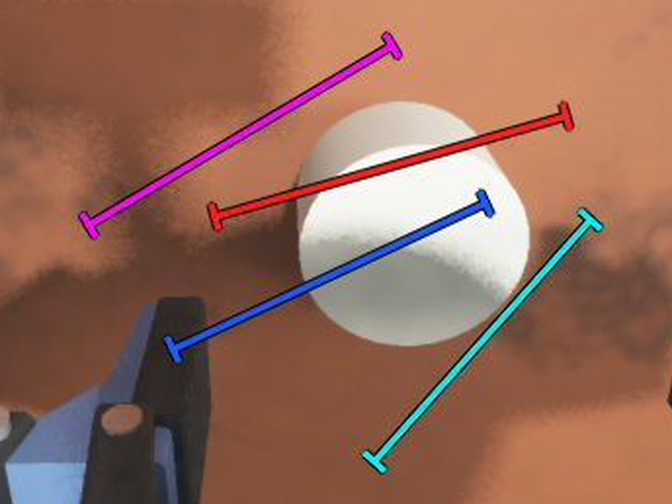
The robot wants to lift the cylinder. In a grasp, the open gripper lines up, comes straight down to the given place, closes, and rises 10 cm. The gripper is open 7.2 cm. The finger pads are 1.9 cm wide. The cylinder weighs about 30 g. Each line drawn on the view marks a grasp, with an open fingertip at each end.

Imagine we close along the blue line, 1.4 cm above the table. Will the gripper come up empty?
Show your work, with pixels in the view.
Open fingertips: [172, 349] and [485, 203]
Way in: a finger hits the cylinder at [521, 265].
Answer: Yes
